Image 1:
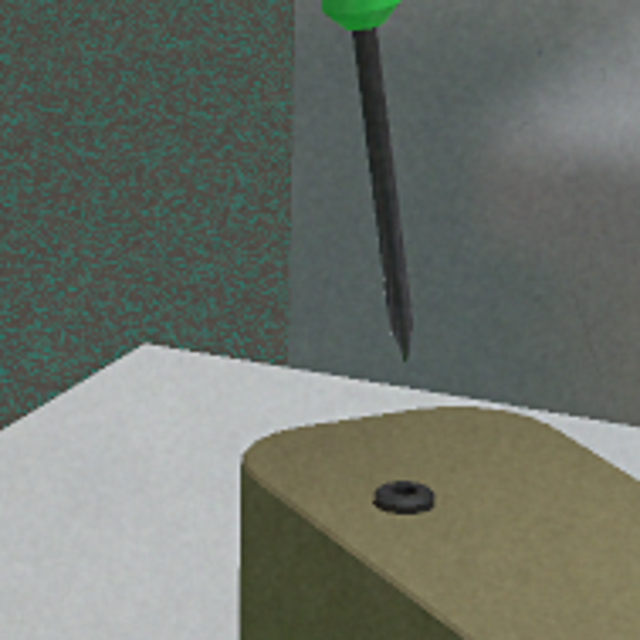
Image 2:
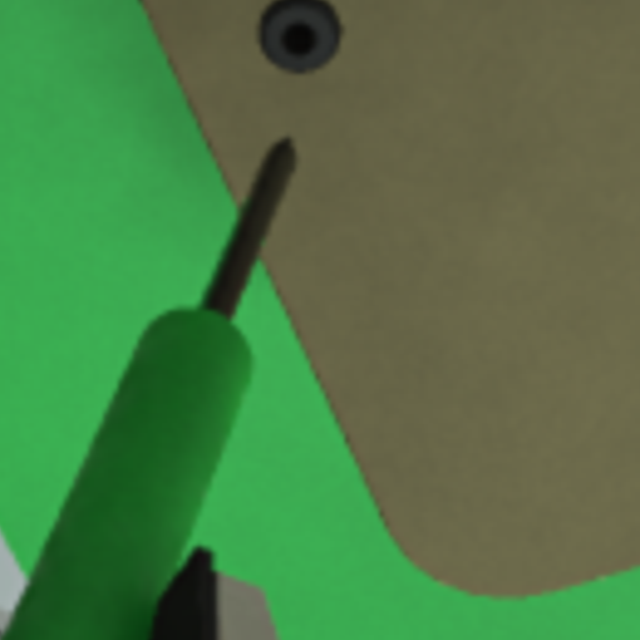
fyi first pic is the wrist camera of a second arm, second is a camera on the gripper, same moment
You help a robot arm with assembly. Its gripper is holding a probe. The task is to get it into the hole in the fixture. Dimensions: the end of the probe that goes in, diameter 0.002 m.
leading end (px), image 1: (406, 361)
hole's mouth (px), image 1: (404, 490)
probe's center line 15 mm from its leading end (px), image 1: (383, 178)
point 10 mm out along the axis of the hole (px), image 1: (408, 375)
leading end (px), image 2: (289, 138)
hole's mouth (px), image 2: (299, 39)
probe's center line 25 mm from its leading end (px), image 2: (208, 328)
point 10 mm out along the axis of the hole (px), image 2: (295, 117)
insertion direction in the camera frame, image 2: [0.06, -0.63, 0.78]
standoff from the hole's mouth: 11 mm
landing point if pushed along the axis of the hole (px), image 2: (294, 48)
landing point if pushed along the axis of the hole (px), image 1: (401, 493)

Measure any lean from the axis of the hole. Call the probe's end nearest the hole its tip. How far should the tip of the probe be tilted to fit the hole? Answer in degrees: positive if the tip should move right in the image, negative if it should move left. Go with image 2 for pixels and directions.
-9°

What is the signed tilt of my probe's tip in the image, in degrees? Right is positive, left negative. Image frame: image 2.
9°

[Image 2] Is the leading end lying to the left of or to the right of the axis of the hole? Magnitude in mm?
0 mm

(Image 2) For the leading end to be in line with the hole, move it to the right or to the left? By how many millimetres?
0 mm

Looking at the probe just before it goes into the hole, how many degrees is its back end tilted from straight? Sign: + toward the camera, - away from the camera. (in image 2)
+5°

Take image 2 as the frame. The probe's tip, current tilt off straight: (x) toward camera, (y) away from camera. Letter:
y

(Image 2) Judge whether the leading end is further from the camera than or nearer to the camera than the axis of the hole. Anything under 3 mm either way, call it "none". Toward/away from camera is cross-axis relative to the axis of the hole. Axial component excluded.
none
